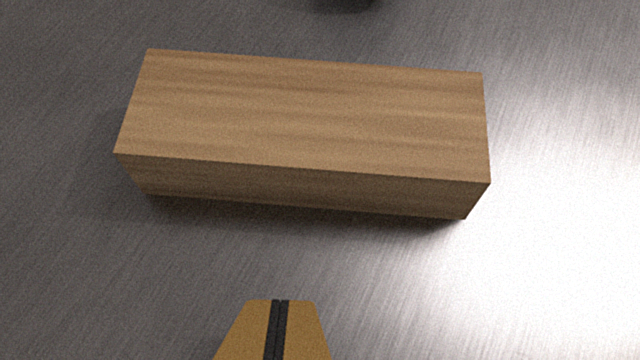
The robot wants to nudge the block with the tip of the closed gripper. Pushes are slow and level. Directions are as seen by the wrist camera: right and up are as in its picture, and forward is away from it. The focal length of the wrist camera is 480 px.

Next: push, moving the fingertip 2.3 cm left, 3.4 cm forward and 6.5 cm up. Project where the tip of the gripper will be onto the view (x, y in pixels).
(220, 82)

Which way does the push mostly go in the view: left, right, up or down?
up

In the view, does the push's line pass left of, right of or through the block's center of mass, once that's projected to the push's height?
Left of it

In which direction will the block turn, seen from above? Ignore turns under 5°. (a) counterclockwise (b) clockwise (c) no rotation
b
